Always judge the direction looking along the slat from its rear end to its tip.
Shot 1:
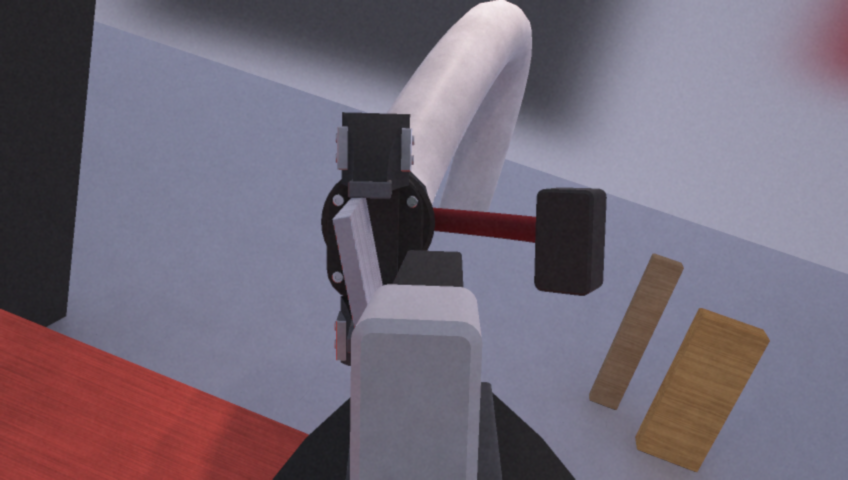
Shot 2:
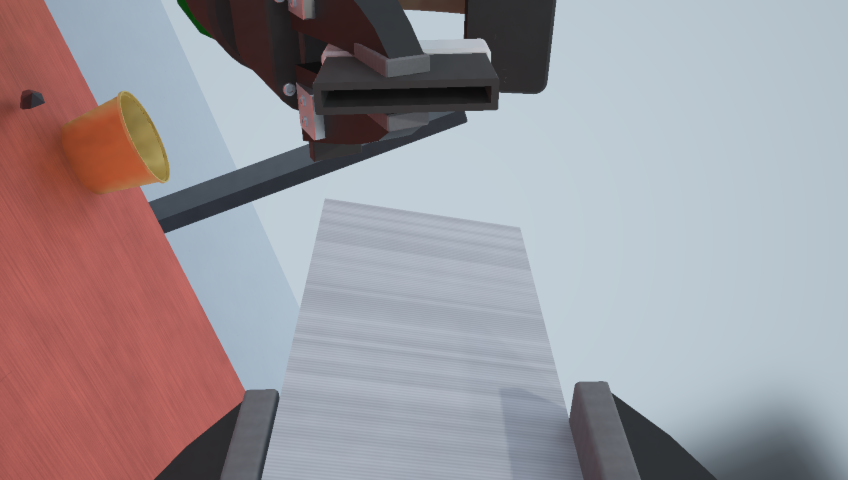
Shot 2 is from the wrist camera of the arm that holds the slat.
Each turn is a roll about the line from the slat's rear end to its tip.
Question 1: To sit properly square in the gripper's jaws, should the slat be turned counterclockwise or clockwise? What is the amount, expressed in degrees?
12 degrees counterclockwise

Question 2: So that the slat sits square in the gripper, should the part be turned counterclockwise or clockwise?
counterclockwise

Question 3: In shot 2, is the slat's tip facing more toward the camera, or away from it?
away

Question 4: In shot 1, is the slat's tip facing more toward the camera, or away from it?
toward
